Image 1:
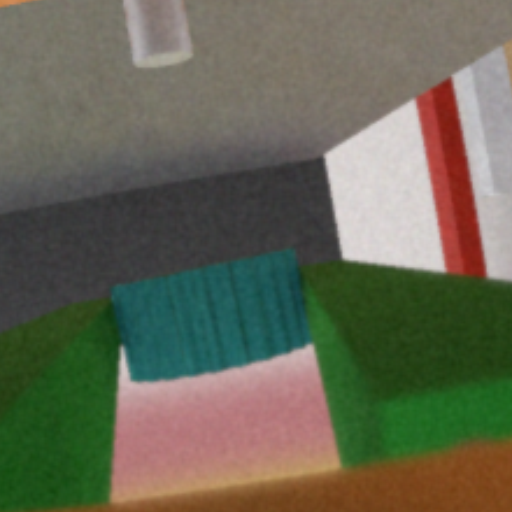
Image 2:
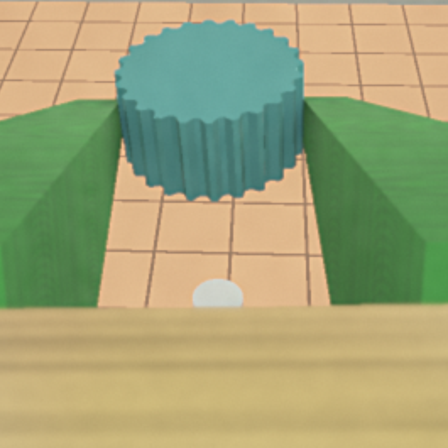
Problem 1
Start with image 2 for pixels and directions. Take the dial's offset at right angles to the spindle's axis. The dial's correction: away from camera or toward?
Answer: Toward the camera.

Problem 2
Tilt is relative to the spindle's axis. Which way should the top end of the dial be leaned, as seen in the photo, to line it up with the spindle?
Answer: Right

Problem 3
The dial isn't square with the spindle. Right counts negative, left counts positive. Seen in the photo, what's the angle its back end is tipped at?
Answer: 2°

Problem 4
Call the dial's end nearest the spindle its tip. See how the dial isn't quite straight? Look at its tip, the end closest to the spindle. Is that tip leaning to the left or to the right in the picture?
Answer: Right
